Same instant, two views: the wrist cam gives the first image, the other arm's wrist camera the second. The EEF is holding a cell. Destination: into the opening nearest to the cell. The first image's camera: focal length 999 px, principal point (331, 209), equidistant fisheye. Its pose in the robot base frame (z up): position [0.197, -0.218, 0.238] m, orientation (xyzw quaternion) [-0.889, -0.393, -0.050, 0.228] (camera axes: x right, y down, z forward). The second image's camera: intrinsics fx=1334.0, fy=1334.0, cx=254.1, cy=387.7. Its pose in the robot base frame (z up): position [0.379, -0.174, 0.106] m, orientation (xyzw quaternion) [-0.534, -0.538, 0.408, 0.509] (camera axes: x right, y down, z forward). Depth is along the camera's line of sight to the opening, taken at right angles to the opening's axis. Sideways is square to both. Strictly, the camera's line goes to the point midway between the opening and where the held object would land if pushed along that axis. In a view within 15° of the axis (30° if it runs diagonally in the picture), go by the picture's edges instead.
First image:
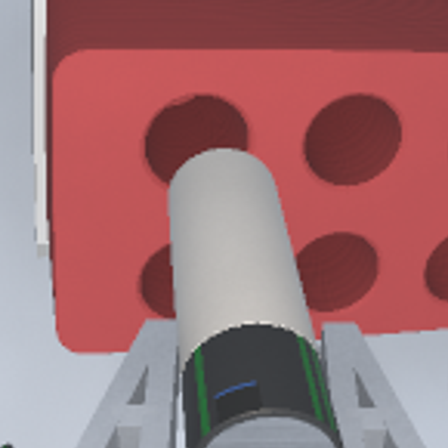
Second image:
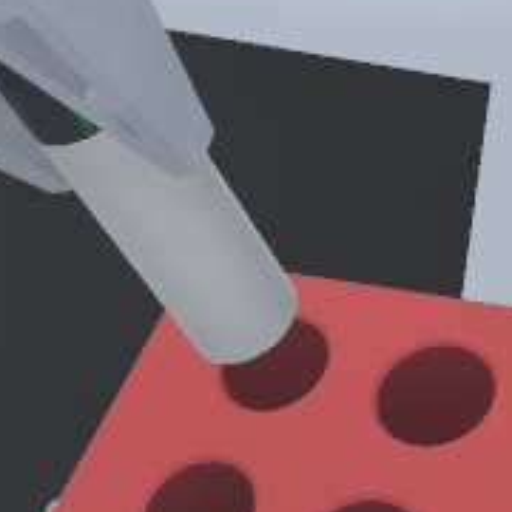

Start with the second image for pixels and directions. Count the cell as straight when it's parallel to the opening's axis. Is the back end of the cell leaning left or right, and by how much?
Left, 4°
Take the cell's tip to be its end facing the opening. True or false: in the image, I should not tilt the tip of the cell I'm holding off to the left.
False
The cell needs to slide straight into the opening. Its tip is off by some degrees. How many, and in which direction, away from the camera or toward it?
5 degrees, toward the camera.
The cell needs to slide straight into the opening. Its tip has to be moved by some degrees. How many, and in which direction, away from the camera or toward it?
5 degrees, away from the camera.
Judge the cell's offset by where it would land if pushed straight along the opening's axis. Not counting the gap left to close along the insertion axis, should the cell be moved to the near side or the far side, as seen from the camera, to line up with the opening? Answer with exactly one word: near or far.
far
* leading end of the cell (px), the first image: (222, 196)
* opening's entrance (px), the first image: (198, 146)
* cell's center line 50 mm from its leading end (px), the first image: (253, 388)
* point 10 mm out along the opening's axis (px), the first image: (207, 172)
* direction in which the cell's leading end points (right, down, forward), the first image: [-0.17, -0.50, 0.85]
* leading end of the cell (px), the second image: (246, 319)
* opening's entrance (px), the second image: (272, 360)
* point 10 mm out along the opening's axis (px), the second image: (252, 325)
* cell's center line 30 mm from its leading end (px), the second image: (155, 191)
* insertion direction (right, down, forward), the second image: [0.34, 0.56, 0.76]
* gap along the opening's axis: 14.8 mm
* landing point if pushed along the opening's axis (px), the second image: (276, 372)
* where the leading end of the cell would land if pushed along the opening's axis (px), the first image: (207, 156)
